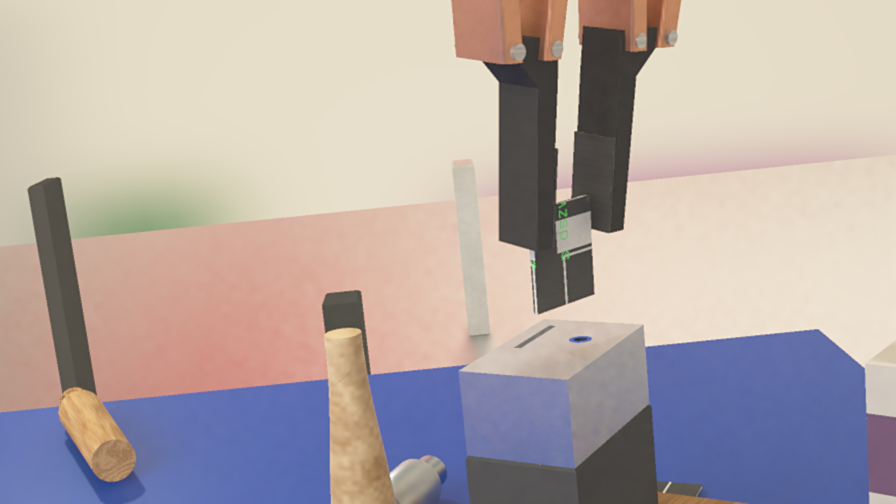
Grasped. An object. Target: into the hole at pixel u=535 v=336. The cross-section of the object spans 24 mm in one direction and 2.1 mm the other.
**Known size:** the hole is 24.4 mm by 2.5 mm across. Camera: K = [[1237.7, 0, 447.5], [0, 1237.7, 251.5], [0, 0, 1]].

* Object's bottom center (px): (564, 304)
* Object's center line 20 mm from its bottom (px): (560, 241)
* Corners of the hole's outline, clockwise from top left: (513, 347), (549, 325), (556, 325), (520, 348)
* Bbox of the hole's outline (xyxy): [513, 325, 556, 348]
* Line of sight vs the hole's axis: 74°
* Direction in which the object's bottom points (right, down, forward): [0.08, 0.96, 0.27]
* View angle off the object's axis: 72°
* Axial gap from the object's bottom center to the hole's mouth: 9 mm
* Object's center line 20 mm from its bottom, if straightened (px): (559, 240)
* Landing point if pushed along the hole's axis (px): (567, 333)
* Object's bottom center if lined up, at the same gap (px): (532, 307)

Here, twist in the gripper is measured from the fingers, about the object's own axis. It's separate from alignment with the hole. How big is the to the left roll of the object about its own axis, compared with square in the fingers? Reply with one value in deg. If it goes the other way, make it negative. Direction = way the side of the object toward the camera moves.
4

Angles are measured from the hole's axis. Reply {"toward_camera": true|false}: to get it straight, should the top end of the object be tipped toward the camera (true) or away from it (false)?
{"toward_camera": false}

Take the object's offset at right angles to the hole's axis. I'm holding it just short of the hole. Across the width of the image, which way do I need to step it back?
To the left.

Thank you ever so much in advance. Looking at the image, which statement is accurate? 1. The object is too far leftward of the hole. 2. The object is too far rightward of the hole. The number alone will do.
2

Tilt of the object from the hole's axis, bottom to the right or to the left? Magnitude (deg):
Left, 1°

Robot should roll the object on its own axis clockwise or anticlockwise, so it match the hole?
anticlockwise

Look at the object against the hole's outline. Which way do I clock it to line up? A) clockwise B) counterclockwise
B
